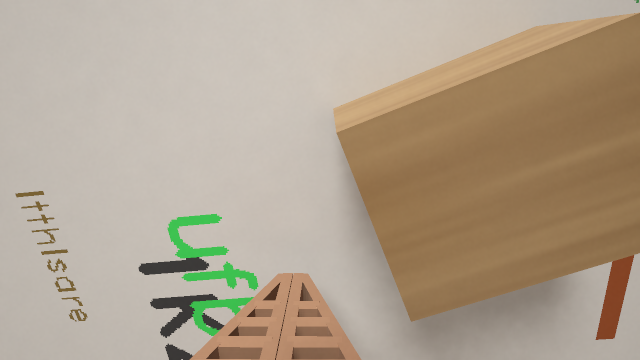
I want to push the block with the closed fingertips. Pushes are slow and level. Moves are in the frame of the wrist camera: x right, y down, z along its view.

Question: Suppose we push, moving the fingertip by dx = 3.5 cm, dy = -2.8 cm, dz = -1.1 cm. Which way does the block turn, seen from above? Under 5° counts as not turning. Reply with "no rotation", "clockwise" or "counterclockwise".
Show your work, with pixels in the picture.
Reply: The push goes from [293, 283] to [420, 193].
In the picture, it goes mostly right.
The center of mass is at [475, 168]. Projected to the push's height, it's at [467, 162].
The push's line passes through the center of mass.
Pushing right, through the center of mass, slides it with almost no turn.
Answer: no rotation

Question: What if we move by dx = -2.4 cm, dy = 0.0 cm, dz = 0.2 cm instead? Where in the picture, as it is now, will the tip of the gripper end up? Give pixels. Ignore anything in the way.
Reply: [217, 281]
